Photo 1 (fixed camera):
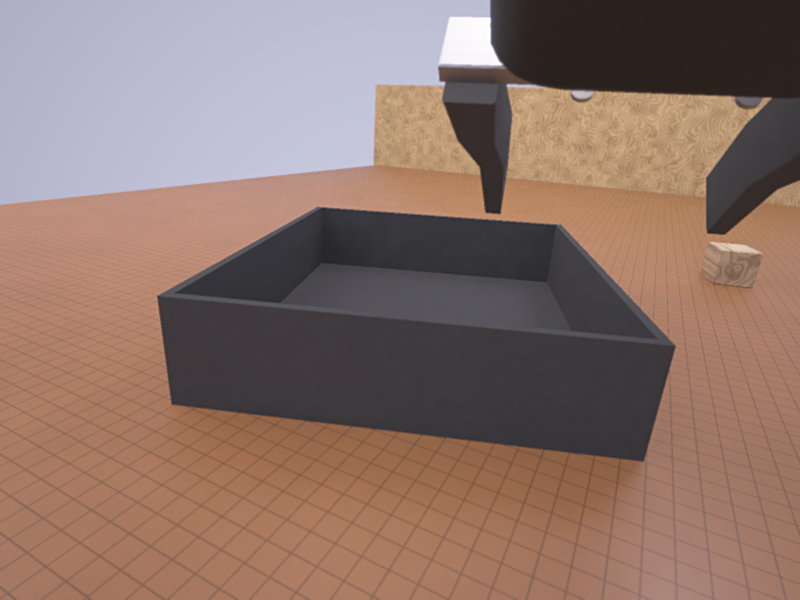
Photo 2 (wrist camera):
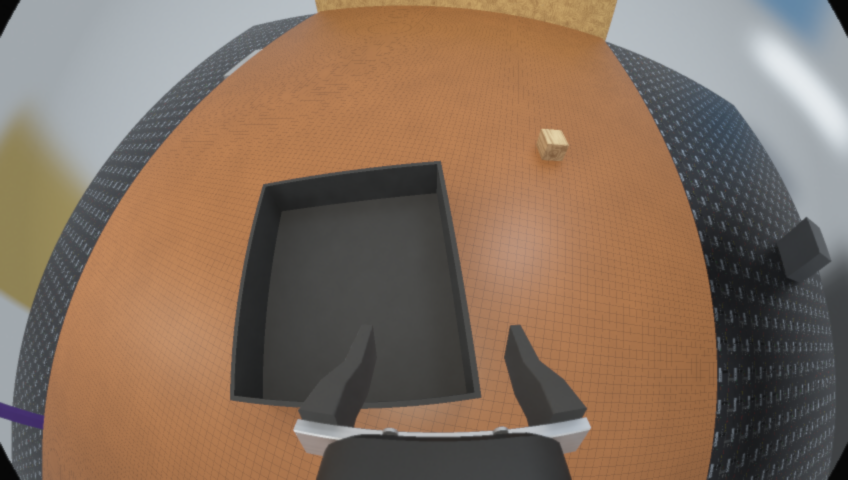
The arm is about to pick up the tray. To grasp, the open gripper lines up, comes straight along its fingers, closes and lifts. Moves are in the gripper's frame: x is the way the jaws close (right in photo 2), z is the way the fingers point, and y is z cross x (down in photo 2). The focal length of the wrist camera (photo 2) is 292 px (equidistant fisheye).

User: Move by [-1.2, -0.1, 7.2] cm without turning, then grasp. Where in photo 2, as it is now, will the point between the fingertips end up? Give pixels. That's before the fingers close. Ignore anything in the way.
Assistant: [421, 278]

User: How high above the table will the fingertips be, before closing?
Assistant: 4.1 cm

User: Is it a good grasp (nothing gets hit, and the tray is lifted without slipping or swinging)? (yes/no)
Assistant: yes

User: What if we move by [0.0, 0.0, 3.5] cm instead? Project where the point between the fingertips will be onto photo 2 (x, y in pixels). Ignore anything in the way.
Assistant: [440, 307]

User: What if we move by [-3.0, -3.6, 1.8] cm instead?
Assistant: [382, 263]

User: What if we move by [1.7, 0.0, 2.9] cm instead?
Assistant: [469, 312]

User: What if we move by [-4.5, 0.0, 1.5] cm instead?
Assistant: [358, 324]

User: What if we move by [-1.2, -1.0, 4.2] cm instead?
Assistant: [420, 287]

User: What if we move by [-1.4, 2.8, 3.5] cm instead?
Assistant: [417, 342]

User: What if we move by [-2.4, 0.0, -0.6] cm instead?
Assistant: [391, 350]

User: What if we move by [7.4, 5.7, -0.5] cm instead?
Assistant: [554, 409]
